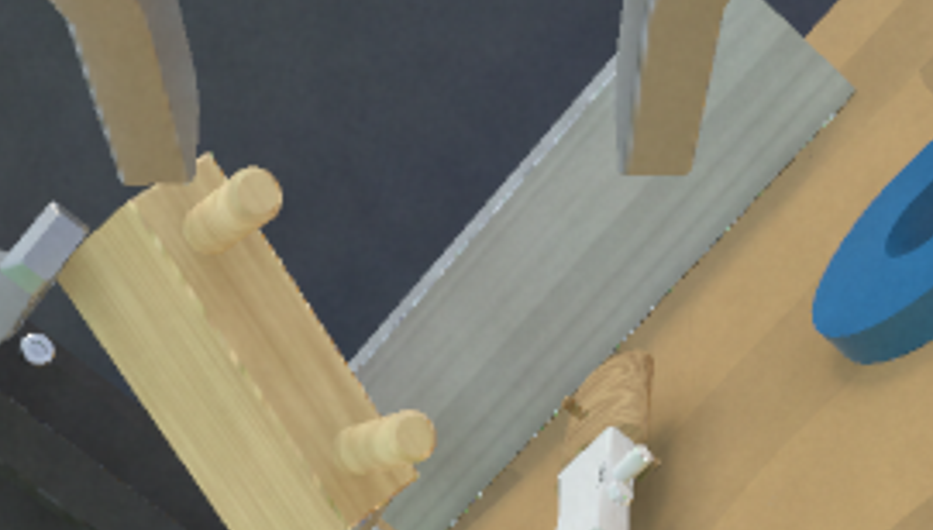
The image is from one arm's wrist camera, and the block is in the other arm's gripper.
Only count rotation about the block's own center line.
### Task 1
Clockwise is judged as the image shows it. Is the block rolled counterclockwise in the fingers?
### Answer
No
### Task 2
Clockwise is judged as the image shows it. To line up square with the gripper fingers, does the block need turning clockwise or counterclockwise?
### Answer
Counterclockwise
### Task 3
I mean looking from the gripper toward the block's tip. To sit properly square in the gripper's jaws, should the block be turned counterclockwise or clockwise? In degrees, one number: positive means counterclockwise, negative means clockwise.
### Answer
-17.9
